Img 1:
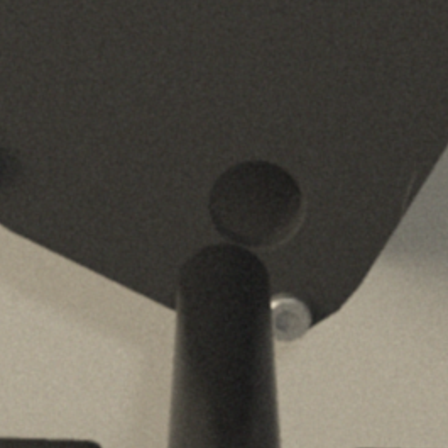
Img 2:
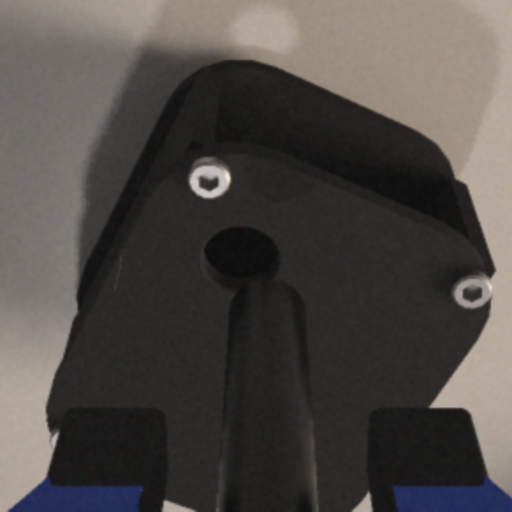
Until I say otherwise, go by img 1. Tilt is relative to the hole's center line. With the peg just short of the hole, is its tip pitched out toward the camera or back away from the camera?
Out toward the camera

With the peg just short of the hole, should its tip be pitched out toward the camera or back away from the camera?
Back away from the camera

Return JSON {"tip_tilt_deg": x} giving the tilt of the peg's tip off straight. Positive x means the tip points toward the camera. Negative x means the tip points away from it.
{"tip_tilt_deg": 5}

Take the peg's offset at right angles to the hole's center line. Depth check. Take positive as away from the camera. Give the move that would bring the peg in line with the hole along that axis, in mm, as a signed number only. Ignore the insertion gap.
-2.1

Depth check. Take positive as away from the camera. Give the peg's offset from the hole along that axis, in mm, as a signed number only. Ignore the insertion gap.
+2.1

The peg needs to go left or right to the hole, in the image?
Right

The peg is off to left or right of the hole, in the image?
Left

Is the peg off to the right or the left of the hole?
It's off to the left.
